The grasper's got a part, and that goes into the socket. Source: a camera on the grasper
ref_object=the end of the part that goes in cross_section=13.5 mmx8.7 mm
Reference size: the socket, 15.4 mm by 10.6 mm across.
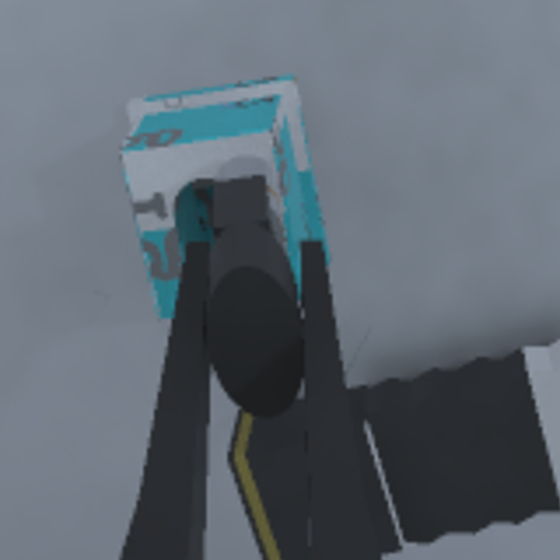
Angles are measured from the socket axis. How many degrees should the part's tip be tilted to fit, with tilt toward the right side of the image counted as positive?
6°
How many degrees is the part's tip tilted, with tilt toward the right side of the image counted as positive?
-6°
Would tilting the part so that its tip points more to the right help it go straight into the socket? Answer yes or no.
yes
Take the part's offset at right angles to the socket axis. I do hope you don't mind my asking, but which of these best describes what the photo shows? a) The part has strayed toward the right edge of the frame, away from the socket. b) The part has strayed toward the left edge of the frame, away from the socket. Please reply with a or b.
a
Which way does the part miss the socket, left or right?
right
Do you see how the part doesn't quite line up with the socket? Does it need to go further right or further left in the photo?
It needs to go further left.
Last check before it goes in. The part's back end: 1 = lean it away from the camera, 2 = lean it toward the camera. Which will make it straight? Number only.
1
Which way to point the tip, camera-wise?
Toward the camera.
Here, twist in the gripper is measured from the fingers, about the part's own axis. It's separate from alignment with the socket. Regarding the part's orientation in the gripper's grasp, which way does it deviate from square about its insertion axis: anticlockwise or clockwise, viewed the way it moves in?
Anticlockwise
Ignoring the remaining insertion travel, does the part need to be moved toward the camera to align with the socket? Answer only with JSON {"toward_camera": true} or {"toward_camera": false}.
{"toward_camera": false}
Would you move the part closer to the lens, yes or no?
No
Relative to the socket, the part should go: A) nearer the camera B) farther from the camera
B
